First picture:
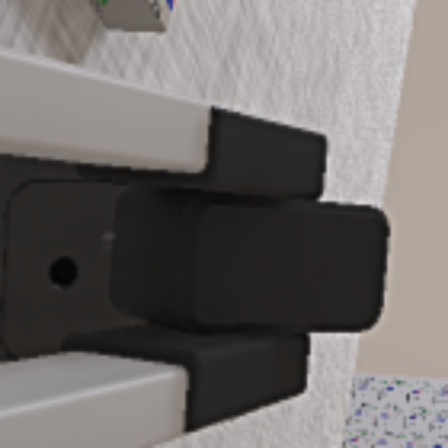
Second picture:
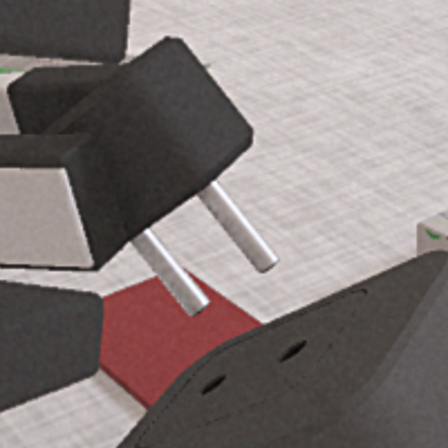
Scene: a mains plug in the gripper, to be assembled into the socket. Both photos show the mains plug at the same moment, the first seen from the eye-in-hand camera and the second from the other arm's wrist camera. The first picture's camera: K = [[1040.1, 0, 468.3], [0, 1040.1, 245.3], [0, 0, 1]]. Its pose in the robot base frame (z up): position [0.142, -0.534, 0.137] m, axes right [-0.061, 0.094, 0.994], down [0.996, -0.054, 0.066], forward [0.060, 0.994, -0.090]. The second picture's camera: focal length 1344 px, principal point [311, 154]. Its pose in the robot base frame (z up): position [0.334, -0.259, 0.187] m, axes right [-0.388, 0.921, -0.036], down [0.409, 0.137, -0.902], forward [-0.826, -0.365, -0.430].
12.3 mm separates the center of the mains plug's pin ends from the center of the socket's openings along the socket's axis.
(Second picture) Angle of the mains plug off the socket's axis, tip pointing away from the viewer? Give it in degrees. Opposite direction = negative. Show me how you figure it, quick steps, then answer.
If it were straight, the mains plug would be seen about 78° from end-on
It's seen about 82° from end-on
Its tail end leans 82 - 78 = 4° away from the viewer, so its tip points toward the viewer
So: -4
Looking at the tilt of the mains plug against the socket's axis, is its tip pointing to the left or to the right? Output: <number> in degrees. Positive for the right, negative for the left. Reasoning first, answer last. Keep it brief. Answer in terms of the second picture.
Tip at [235, 289]
30 mm back along its center line: [126, 154]
If it were straight, that would be at [137, 146]
The difference has a component of 13.4 px to the left
At about 5.88 px/mm, that's 13.4 / 5.88 = 2.3 mm
Its tail end leans asin(2.3 / 30) = 4° that way, so its tip points to the right
So: 4
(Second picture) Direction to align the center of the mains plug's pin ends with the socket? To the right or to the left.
Left
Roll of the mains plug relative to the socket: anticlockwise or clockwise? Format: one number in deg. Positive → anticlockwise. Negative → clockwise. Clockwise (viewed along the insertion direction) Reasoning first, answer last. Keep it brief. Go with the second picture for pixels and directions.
Across its tip, its midline runs from [193, 314] to [278, 262]
Matched to the socket, that would run from [192, 316] to [280, 261]
So it's rolled about 2° clockwise
So: -2
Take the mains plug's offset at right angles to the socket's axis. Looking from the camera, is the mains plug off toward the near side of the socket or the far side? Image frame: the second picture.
Far side
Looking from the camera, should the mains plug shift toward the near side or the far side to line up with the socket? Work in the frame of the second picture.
Near side
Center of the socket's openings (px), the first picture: [112, 271]
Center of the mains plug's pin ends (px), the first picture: [161, 244]
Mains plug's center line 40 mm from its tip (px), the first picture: [292, 266]
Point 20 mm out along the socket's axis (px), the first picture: [176, 282]
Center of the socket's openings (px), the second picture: [251, 368]
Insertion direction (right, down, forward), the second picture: [0.54, 0.82, 0.15]
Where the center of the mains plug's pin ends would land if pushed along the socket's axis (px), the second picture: [274, 346]
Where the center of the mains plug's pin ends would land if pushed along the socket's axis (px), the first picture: [123, 238]
